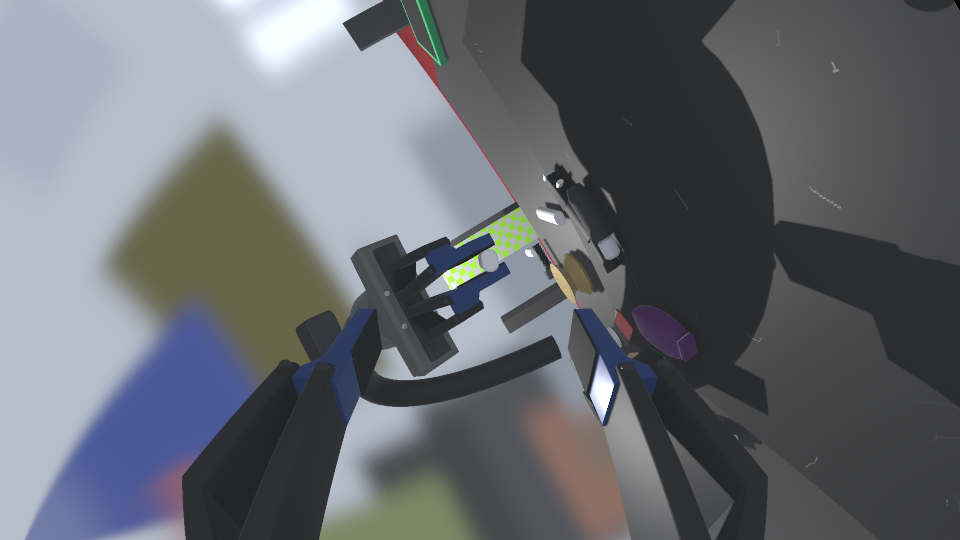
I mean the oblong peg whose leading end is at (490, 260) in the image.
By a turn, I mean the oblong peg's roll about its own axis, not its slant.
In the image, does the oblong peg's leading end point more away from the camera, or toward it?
Toward
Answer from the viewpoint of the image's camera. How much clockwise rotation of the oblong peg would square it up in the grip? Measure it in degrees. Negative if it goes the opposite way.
-17
